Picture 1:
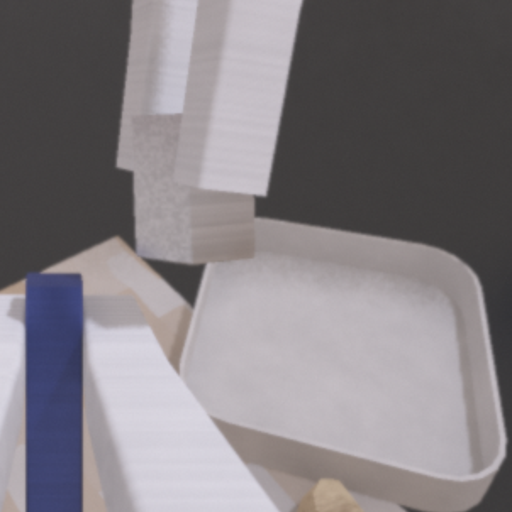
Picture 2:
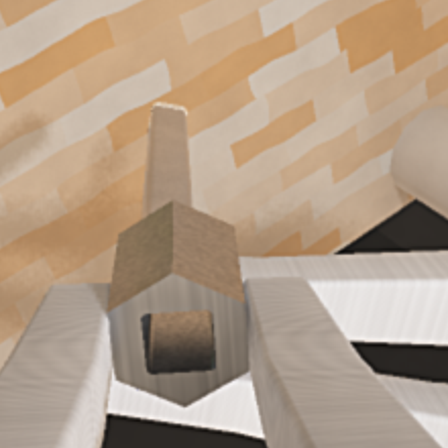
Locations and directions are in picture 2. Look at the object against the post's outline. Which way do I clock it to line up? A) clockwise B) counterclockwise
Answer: A
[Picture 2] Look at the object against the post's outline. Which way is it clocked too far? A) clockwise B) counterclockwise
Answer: B
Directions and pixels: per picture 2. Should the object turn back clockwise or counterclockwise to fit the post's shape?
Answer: clockwise
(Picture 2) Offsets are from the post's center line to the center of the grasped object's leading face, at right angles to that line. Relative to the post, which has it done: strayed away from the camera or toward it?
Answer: toward
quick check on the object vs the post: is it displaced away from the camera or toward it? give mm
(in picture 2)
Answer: toward the camera, 24.3 mm
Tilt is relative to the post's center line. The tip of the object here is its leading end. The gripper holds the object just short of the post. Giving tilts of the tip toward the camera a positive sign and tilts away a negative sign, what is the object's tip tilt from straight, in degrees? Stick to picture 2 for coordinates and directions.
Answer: +3°
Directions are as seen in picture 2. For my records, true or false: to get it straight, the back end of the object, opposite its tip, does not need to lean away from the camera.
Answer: True
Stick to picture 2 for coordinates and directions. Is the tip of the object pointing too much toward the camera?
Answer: Yes
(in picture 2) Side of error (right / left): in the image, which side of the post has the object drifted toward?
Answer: Right
